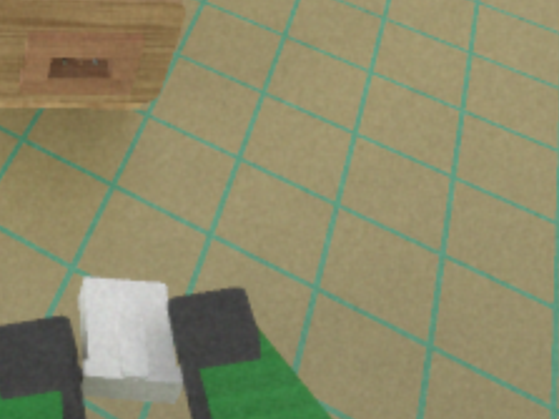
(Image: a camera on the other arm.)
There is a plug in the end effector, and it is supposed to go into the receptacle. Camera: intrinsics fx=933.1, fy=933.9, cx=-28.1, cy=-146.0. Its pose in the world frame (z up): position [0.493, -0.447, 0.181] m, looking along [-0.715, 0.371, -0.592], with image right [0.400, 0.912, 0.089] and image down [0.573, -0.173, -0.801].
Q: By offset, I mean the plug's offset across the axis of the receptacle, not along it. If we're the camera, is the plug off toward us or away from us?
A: toward us
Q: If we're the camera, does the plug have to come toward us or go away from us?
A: away from us
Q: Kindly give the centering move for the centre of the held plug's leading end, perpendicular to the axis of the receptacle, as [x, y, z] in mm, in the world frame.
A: [0.4, 1.1, -3.1]
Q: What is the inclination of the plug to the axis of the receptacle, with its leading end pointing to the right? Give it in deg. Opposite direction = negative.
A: 6
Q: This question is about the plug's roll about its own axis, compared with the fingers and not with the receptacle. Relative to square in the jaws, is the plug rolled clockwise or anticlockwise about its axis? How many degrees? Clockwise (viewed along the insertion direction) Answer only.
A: 16 degrees clockwise
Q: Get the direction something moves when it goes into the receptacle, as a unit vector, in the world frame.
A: [-0.94, 0.35, 0.00]
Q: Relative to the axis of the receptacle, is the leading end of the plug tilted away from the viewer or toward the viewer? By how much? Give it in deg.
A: 2 degrees away
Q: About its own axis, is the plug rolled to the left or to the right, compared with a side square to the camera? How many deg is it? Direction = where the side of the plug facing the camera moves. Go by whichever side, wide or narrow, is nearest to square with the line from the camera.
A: 12 degrees right
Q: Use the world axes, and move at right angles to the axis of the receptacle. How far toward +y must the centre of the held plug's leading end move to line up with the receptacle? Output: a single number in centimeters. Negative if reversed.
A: 0.11
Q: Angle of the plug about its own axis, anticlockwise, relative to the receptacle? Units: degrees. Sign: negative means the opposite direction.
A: 1
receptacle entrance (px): (81, 68)
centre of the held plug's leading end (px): (121, 288)
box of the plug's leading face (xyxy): [78, 275, 165, 301]
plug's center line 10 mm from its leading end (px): (127, 357)
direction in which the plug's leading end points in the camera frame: [0.05, -0.59, 0.80]
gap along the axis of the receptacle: 4.44 cm
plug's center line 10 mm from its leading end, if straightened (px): (134, 358)
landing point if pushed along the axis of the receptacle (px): (77, 57)
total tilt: 6 degrees
